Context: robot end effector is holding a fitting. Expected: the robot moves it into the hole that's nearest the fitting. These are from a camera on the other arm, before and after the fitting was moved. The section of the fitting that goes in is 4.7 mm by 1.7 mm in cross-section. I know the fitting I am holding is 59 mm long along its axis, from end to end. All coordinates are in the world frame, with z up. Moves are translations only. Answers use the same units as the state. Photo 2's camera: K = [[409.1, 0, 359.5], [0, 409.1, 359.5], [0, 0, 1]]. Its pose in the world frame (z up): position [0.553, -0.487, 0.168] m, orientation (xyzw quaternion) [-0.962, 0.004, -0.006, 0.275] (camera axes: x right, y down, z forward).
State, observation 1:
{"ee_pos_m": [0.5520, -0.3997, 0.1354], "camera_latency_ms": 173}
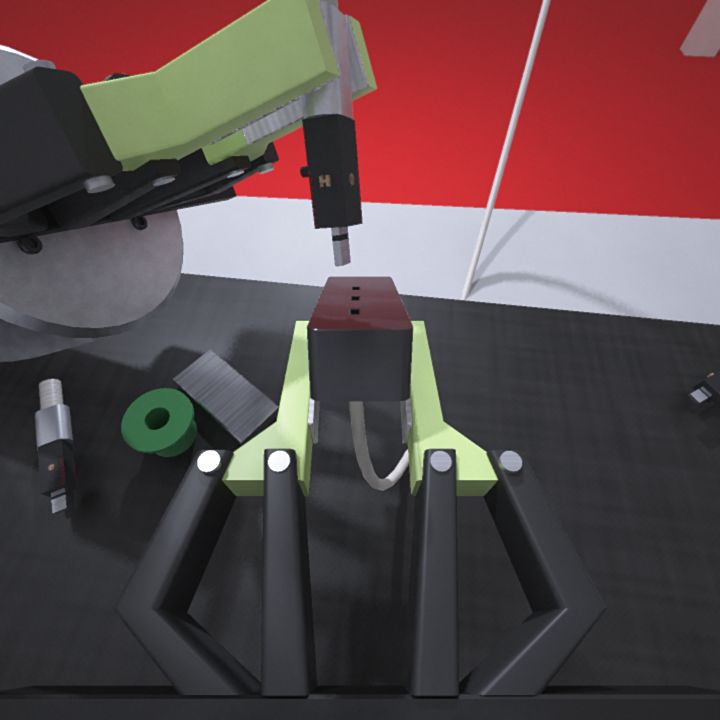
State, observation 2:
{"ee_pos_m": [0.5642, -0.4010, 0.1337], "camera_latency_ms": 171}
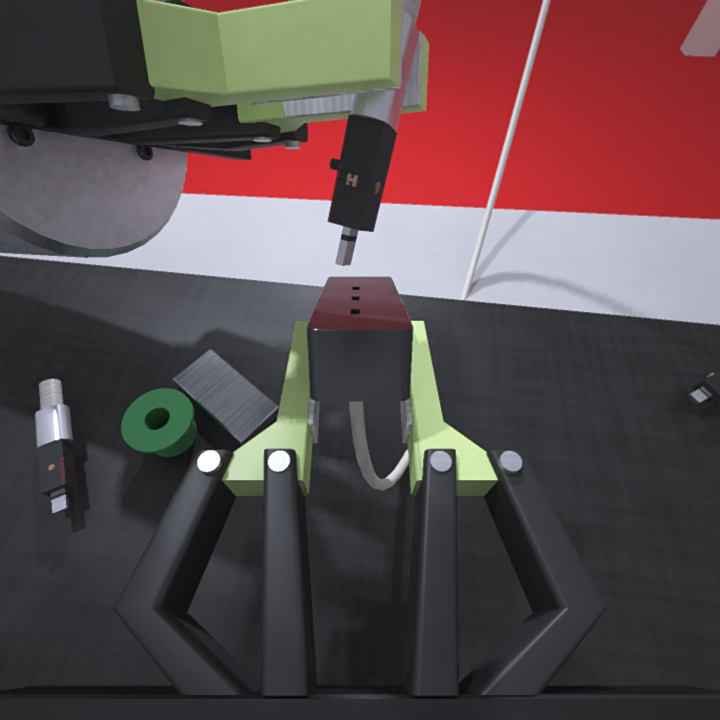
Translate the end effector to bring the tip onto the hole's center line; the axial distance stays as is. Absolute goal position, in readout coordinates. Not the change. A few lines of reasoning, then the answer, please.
Now at [0.5642, -0.4010, 0.1337]
Move by [0.0026, 0.0023, -0.0018]
x: 0.5642 + 0.0026 = 0.5668
y: -0.4010 + 0.0023 = -0.3987
z: 0.1337 - 0.0018 = 0.1319
=> [0.5668, -0.3987, 0.1319]

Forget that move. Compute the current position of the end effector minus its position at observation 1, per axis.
[0.0122, -0.0013, -0.0017]
